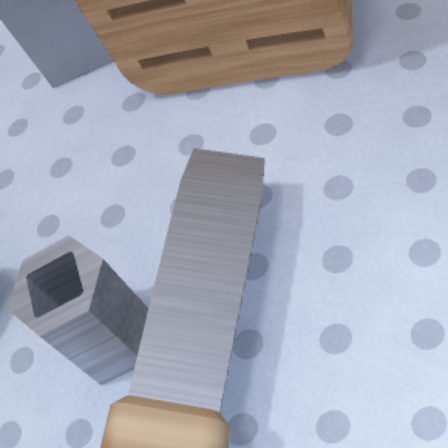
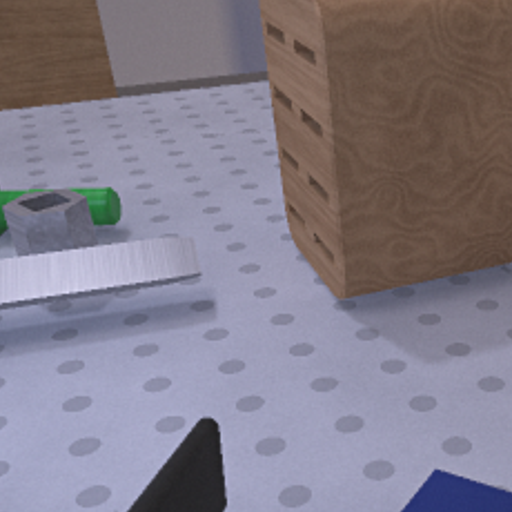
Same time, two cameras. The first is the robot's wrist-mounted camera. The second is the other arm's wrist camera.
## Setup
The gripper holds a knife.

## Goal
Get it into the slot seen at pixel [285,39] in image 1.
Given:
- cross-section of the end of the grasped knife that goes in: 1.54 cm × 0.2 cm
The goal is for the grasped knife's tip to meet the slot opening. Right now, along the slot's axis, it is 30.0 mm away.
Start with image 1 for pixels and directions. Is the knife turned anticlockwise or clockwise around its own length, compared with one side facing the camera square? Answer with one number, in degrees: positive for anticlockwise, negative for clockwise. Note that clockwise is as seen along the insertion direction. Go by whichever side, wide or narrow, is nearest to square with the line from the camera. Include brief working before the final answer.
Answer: Across its tip, its midline runs from (193, 149) to (264, 159)
Square to the camera, that would run from (193, 146) to (264, 162)
So it's rolled about 8° anticlockwise
Final answer: 8
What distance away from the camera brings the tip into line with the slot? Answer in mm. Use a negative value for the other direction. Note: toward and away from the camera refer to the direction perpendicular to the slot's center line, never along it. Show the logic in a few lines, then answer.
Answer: Image 1: tip at (229, 154), slot at (285, 39)
Image 2: tip at (197, 255), slot at (324, 249)
Let g be the gap along the axis, d the offset away from image 1's camera, and s the offset to the right in image 1
s ≈ -9.1 mm
In image 1 it looks 22.8 mm out along the axis: 0.7 g + 0.72 d + 0.03 s = 22.8
In image 2 it looks 31.2 mm out along the axis: 0.97 g + 0.17 d - 0.17 s = 31.2
Solving: g = 30.1 mm, d = 2.8 mm
Final answer: -2.8
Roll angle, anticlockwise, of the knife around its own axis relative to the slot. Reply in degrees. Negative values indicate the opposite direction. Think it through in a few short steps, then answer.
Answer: Across its tip, its midline runs from (193, 149) to (264, 159)
Matched to the slot, that would run from (196, 156) to (263, 152)
So it's rolled about 18° clockwise
Final answer: -18
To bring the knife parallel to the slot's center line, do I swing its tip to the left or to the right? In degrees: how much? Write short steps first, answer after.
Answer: Tip at (229, 154)
50 mm back along its center line: (174, 401)
If it were straight, that would be at (203, 401)
The difference has a component of 28.9 px to the left
At about 6.08 px/mm, that's 28.9 / 6.08 = 4.8 mm
Its rear end leans asin(4.8 / 50) = 6° that way, so its tip points to the right
Final answer: 6° left
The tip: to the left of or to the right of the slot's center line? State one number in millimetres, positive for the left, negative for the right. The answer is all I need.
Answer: 9.1
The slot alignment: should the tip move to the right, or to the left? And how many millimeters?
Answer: 9.1 mm right
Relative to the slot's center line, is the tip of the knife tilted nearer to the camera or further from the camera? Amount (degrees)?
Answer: 2° nearer
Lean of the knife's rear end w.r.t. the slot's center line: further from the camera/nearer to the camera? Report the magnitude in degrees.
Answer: 2° further
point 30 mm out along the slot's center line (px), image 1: (278, 149)
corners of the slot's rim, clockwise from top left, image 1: (245, 40), (322, 28), (326, 39), (249, 50)
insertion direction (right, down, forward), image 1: [0.08, -0.94, 0.33]
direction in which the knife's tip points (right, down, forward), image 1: [0.18, -0.94, 0.29]
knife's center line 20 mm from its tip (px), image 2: (113, 268)
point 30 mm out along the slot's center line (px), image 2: (205, 271)
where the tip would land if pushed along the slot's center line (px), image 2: (313, 234)
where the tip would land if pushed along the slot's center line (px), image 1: (241, 45)
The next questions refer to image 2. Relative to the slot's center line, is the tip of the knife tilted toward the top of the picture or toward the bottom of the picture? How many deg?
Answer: 2° down
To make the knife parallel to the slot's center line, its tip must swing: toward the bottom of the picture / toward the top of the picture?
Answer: up
